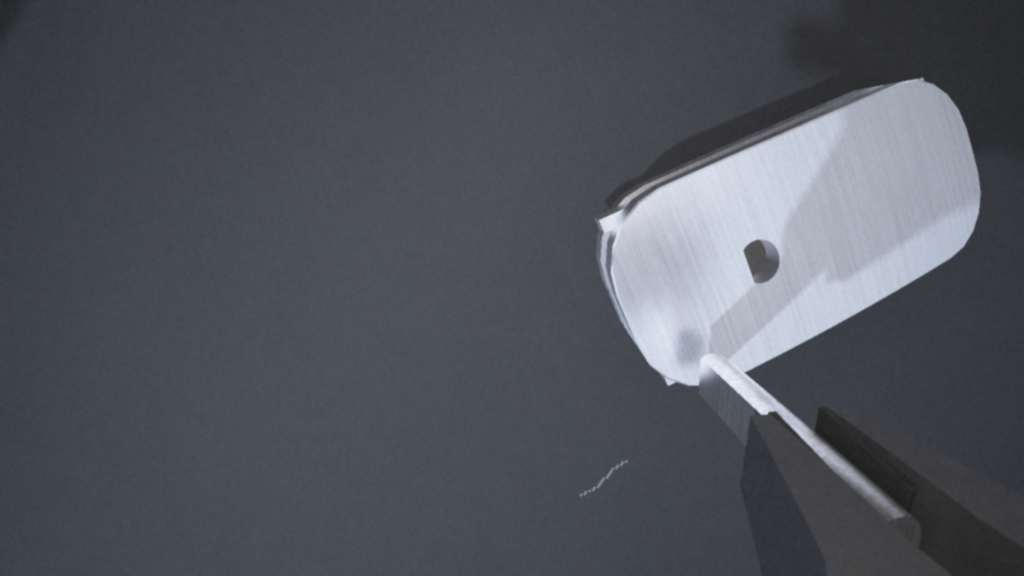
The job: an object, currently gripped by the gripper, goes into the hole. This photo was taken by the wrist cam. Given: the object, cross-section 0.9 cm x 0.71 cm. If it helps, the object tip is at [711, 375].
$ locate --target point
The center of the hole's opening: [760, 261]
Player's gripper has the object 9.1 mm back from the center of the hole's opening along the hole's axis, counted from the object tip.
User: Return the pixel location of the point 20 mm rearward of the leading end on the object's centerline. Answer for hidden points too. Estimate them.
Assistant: [748, 411]

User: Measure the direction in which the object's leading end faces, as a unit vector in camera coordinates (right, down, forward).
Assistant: [0.00, -0.17, 0.99]

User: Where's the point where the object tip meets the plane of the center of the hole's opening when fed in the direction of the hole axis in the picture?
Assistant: [698, 360]

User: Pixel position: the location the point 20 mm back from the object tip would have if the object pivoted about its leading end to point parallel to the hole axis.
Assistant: [747, 415]

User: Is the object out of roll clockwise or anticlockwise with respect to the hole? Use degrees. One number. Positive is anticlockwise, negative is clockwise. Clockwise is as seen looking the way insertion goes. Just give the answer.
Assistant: -24

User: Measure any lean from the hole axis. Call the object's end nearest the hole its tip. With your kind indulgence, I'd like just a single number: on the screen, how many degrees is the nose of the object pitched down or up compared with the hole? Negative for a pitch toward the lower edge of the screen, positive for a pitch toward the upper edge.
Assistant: -2°

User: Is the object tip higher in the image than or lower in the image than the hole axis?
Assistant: lower

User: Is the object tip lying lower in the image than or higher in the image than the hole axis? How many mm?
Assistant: lower, 21.8 mm

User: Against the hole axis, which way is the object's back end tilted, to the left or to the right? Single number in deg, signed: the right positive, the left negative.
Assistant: 0

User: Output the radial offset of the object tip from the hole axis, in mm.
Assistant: 25.2 mm

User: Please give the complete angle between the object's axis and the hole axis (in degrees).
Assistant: 2°
